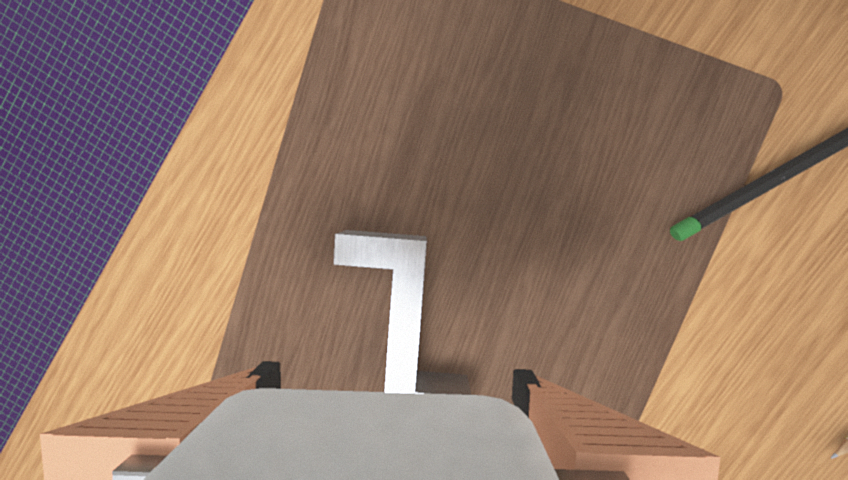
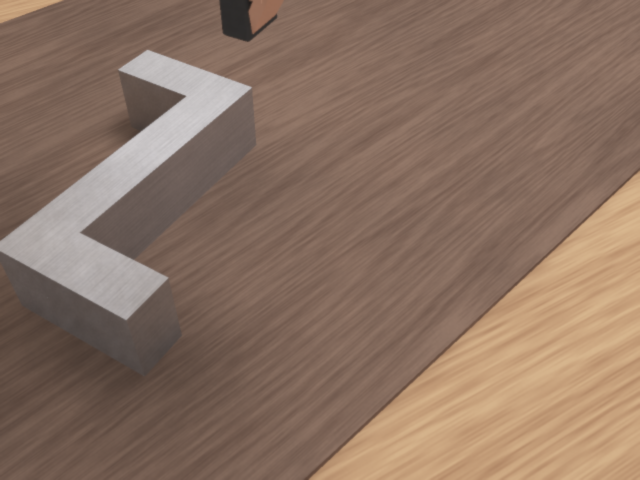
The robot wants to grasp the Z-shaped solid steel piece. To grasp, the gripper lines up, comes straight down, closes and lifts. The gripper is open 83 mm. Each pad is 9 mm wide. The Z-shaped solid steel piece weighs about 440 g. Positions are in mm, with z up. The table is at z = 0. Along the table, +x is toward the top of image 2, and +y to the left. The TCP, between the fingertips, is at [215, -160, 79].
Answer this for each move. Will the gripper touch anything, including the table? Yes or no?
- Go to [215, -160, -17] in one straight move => Yes
